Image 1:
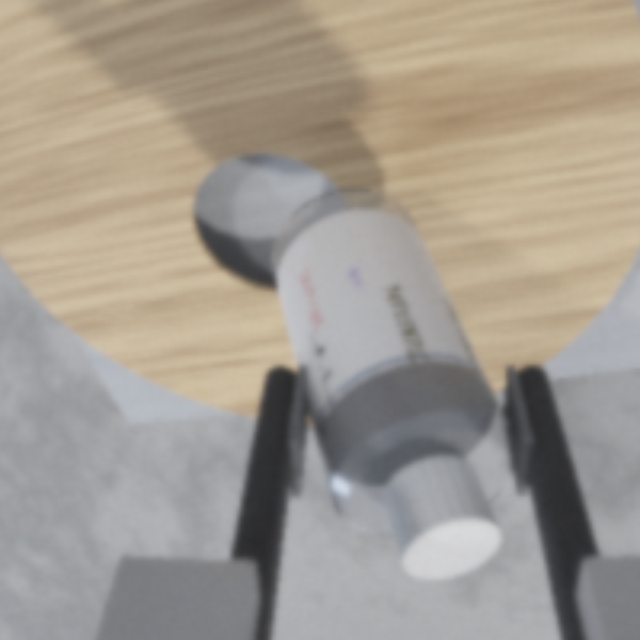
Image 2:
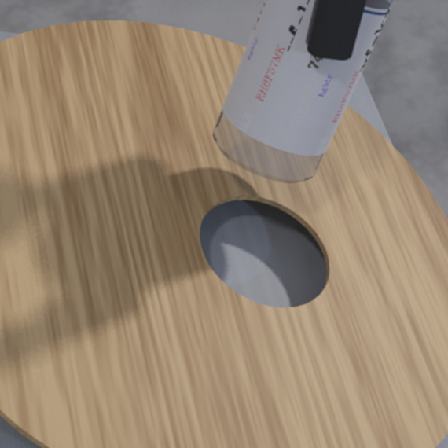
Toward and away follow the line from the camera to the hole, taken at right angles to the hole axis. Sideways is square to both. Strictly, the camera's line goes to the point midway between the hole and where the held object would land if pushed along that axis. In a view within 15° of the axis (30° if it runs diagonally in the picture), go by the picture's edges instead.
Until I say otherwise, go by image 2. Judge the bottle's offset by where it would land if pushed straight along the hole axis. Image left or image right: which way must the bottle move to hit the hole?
Image right

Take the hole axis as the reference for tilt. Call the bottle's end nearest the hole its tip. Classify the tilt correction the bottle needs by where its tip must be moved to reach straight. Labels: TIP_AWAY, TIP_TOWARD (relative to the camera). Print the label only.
TIP_AWAY

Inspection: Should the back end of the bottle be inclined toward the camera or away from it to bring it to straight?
The back end should be inclined 20° toward the camera.

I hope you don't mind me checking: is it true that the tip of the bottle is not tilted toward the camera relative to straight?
No

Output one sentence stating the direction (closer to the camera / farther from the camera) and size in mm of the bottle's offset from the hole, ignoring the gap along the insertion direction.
The bottle is 15 mm farther from the camera.

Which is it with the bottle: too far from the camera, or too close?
Too far from the camera, 15 mm.
